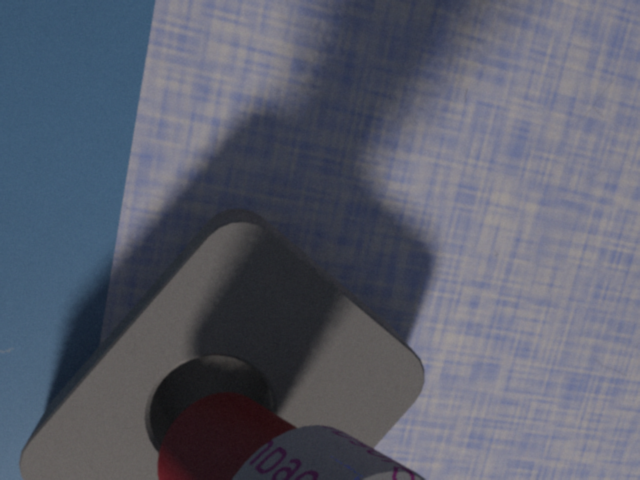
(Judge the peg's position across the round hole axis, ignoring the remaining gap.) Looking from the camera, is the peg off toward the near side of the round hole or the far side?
Far side
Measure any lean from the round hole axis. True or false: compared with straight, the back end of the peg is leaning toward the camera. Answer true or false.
true
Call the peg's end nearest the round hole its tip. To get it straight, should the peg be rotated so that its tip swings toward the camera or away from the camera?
Toward the camera
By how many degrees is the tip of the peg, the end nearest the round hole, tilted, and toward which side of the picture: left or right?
24° to the left
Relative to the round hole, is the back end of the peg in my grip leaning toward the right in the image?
Yes
